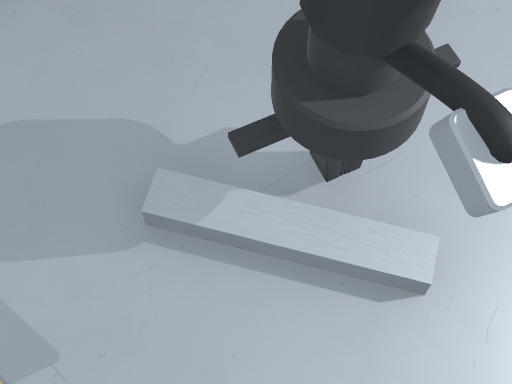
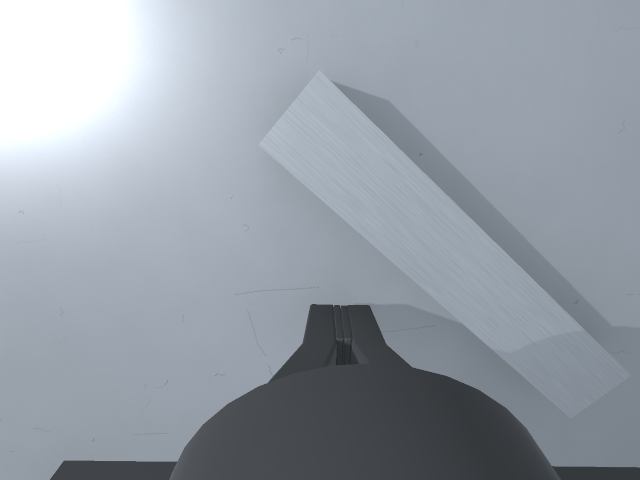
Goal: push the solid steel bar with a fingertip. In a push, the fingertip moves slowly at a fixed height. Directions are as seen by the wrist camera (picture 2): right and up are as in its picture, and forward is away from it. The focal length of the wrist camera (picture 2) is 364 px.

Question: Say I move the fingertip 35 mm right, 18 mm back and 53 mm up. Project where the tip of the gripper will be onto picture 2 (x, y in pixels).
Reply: (442, 190)

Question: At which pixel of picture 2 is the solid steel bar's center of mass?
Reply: (456, 262)

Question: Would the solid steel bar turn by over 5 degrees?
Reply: Yes
